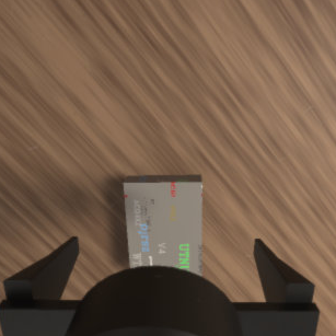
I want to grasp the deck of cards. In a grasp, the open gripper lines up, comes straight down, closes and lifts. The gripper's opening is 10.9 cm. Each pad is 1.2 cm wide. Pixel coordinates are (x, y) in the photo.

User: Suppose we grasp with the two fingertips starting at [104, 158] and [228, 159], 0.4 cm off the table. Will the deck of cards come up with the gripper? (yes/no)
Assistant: no
